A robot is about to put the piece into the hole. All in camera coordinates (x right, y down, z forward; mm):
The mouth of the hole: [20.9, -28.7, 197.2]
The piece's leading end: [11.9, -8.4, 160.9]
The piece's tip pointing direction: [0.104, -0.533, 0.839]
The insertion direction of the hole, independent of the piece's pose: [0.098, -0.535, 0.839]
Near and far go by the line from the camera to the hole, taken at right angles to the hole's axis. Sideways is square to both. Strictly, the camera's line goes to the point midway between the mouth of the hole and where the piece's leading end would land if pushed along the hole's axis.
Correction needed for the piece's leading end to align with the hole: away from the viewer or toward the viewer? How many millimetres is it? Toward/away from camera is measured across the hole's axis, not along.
2 mm away
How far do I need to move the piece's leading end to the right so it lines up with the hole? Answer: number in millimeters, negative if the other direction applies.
5
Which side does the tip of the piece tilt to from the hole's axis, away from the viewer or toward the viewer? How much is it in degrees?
0.1° away
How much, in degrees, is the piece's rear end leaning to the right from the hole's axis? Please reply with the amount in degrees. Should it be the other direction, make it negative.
-0.4
